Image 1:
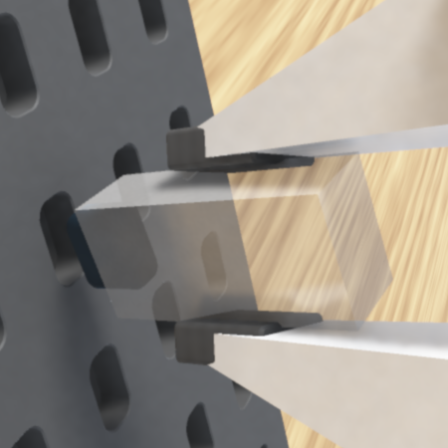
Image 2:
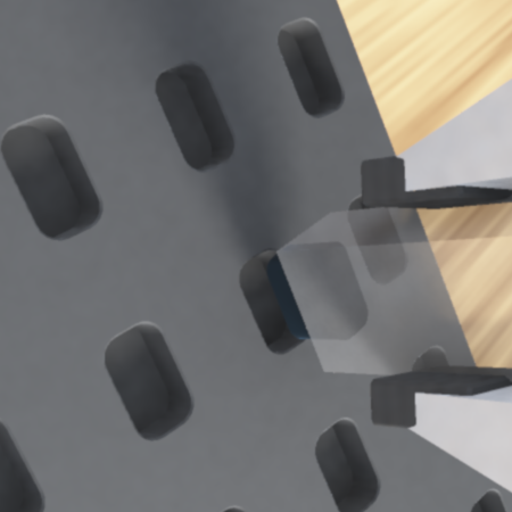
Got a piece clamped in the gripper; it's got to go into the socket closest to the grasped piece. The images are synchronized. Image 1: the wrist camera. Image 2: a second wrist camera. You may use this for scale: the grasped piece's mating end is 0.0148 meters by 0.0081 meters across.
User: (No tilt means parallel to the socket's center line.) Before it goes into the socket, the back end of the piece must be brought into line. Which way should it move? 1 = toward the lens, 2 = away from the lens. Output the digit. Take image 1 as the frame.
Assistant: 2
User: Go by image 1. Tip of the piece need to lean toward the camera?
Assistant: Yes
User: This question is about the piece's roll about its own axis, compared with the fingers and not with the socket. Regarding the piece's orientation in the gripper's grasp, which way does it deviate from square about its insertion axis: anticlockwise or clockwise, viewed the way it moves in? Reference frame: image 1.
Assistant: Anticlockwise
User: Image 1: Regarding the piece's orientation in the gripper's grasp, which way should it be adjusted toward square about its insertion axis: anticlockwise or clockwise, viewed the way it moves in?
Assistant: Clockwise
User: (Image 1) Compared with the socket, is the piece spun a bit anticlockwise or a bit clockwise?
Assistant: anticlockwise
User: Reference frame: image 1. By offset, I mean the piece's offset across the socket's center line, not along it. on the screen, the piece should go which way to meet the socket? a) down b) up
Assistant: b
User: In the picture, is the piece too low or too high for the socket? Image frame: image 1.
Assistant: It's too low in the picture.
